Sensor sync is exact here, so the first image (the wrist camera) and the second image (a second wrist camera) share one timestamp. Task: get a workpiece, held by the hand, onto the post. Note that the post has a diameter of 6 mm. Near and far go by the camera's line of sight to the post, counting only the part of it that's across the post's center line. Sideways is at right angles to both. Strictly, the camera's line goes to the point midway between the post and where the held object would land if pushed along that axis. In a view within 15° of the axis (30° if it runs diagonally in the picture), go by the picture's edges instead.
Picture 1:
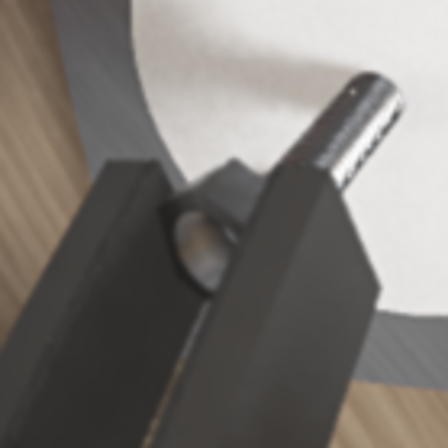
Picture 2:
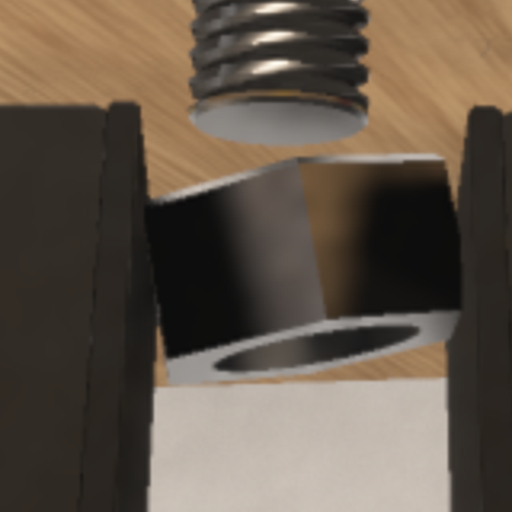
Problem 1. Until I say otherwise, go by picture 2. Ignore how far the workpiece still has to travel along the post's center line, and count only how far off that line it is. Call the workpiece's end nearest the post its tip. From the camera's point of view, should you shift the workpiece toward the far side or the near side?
The near side

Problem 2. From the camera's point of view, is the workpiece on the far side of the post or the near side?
The far side

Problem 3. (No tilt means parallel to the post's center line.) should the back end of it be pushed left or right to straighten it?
left

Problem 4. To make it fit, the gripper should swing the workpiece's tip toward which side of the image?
Right

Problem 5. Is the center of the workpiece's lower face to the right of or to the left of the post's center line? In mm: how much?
0 mm

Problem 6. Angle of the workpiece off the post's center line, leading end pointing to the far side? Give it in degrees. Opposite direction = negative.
-1
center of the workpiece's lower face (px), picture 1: (251,220)
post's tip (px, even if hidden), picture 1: (270,225)
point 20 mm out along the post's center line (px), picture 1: (147,384)
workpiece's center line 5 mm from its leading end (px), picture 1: (211,253)
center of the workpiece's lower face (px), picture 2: (289,194)
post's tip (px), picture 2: (278,124)
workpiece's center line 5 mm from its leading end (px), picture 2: (316,345)
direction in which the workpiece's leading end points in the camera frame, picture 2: [-0.17, -0.94, 0.28]
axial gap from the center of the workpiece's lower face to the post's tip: 2 mm
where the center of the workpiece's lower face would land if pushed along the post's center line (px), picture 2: (290,137)
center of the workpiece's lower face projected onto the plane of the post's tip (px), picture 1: (262,207)
